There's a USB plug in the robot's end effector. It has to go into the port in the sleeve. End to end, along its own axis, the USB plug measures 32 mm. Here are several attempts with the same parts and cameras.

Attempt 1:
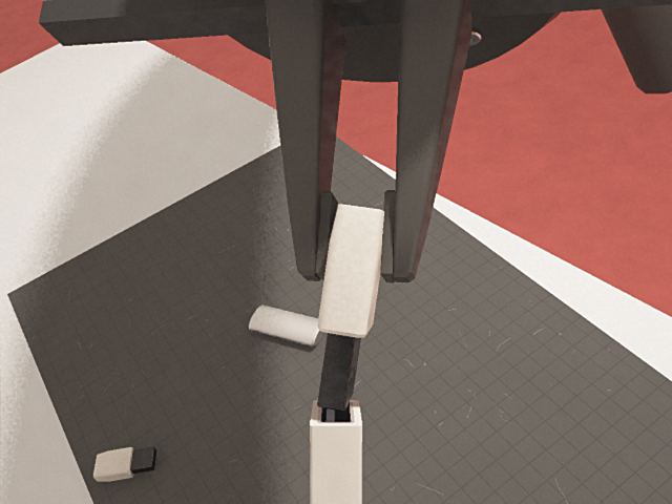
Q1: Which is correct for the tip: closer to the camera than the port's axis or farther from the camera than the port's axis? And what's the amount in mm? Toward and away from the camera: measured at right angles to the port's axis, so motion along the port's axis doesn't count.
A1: 0.0 mm
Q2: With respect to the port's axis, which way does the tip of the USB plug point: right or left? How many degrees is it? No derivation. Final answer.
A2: 8° left
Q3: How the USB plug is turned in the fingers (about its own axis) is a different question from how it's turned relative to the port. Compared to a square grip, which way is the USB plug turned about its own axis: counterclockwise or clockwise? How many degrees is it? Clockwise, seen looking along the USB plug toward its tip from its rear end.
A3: 5° counterclockwise
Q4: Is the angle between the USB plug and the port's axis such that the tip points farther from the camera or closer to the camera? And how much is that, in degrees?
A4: 0°
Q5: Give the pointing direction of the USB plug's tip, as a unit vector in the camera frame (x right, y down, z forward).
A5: [-0.14, 0.99, 0.03]

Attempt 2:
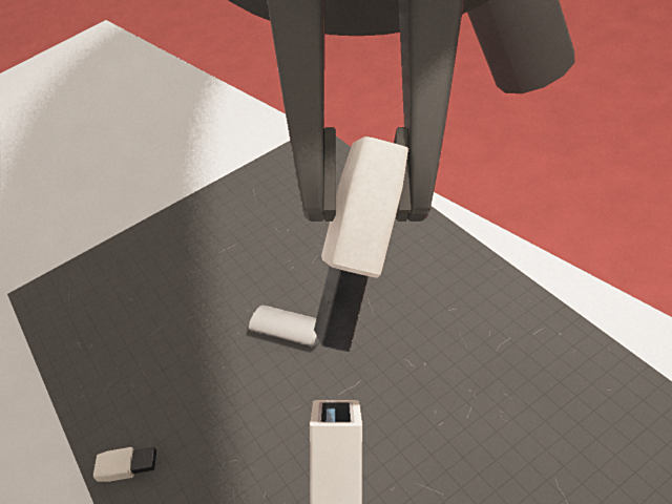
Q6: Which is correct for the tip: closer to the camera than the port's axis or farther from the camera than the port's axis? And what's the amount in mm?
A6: 3.5 mm closer
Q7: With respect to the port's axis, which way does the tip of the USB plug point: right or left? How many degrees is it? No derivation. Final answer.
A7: 14° left
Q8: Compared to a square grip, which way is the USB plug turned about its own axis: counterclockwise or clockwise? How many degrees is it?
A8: 8° counterclockwise
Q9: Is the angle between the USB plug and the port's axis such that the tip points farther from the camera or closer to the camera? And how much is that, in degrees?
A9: 1° farther
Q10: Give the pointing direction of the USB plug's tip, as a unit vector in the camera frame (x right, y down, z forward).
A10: [-0.24, 0.97, 0.04]

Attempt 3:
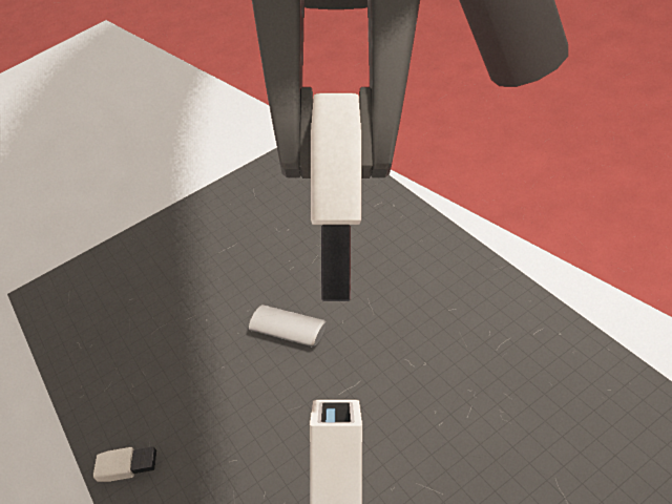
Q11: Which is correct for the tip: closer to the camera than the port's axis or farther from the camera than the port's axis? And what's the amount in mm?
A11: 0.0 mm
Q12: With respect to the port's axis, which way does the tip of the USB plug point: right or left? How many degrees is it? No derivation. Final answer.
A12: 0°
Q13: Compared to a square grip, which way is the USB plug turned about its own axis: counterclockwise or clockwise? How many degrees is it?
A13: 0°
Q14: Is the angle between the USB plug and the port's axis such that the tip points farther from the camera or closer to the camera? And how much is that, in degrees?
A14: 0°
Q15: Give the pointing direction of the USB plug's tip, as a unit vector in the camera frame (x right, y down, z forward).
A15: [0.00, 1.00, 0.03]

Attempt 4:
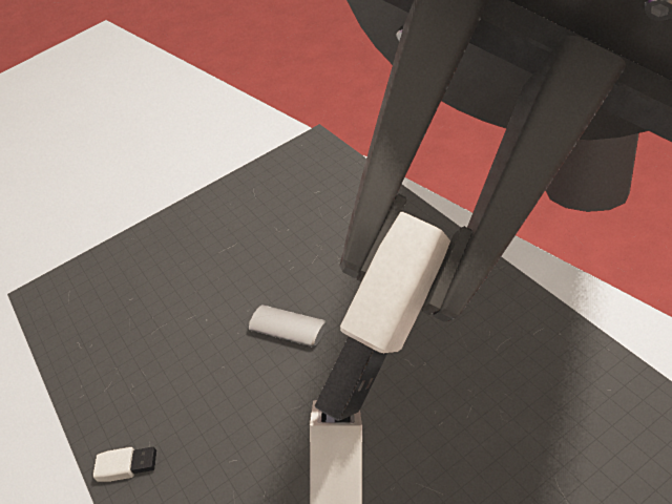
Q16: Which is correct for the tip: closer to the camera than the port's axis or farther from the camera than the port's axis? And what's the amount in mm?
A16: 5.6 mm closer
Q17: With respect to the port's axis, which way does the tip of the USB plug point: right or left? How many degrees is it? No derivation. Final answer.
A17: 26° left
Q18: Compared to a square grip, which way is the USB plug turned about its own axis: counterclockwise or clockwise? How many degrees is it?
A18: 18° clockwise
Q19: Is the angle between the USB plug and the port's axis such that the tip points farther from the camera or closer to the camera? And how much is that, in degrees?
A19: 1° closer
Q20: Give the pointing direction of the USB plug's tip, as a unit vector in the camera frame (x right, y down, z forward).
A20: [-0.44, 0.90, 0.01]
